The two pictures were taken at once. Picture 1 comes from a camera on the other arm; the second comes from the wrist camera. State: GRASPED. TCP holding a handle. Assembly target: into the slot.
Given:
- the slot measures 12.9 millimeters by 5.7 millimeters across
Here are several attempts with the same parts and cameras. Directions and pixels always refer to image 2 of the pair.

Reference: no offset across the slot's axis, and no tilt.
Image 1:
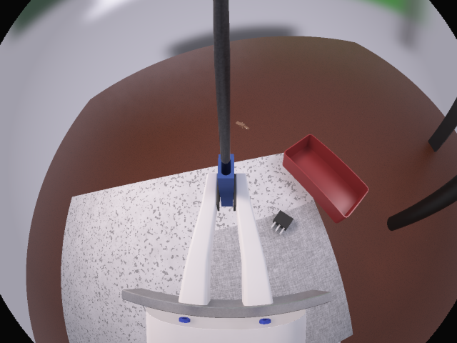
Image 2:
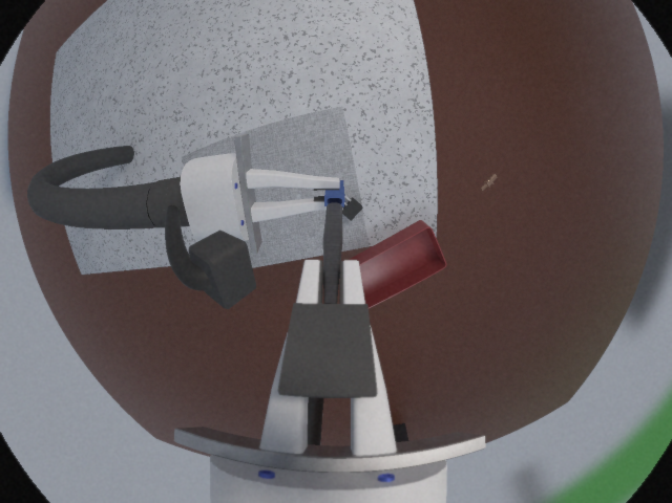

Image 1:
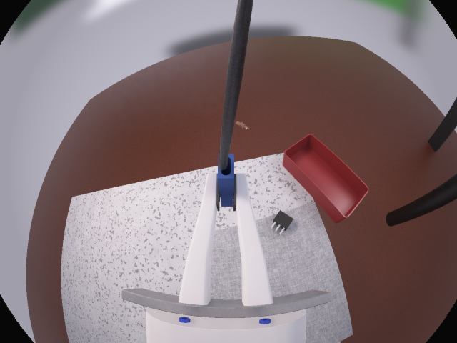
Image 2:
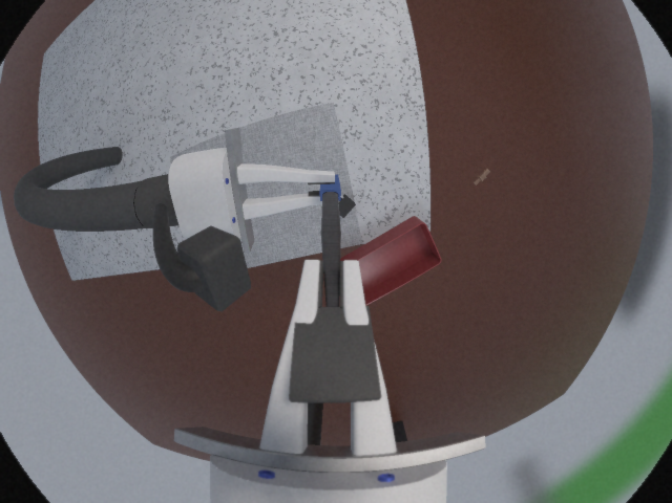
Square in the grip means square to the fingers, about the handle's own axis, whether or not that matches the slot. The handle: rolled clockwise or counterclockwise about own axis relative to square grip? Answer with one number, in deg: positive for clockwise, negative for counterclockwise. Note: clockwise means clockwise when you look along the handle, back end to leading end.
0
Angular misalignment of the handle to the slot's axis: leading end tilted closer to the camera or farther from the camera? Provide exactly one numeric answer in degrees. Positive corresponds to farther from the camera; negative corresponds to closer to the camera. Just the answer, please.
-6
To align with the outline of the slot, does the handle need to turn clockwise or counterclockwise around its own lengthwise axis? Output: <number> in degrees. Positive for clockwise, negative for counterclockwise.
0
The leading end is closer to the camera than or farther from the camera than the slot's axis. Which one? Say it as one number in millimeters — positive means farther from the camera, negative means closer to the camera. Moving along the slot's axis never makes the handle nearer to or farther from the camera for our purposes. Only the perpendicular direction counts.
-2.0
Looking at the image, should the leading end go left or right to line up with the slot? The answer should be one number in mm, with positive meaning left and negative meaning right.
-0.1
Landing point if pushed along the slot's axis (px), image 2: [330, 193]
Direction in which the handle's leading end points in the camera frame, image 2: [-0.04, -0.62, 0.78]

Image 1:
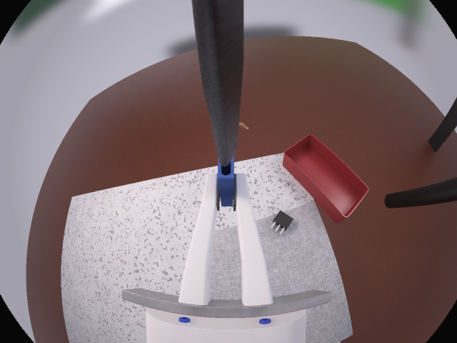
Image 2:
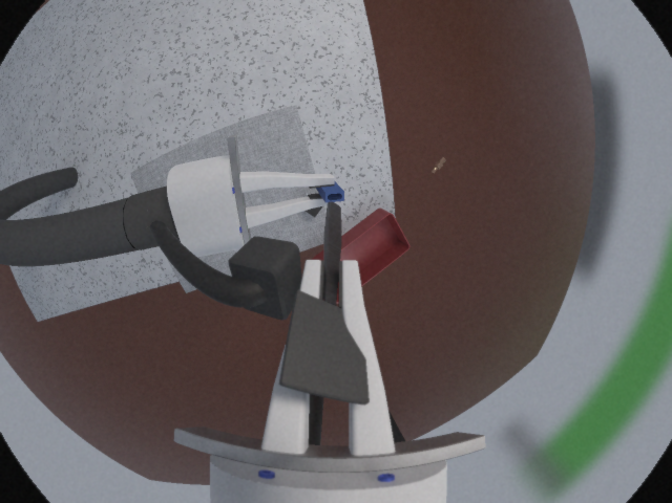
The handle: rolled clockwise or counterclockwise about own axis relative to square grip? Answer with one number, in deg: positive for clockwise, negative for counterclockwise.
30
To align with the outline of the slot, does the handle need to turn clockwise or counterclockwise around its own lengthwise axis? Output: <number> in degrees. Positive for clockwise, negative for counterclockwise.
-30
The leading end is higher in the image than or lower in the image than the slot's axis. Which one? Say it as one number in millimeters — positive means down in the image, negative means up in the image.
1.5
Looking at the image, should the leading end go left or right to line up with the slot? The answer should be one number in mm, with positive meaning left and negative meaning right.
-4.0
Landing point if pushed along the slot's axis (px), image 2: [330, 199]
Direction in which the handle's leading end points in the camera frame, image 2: [0.00, -0.54, 0.84]
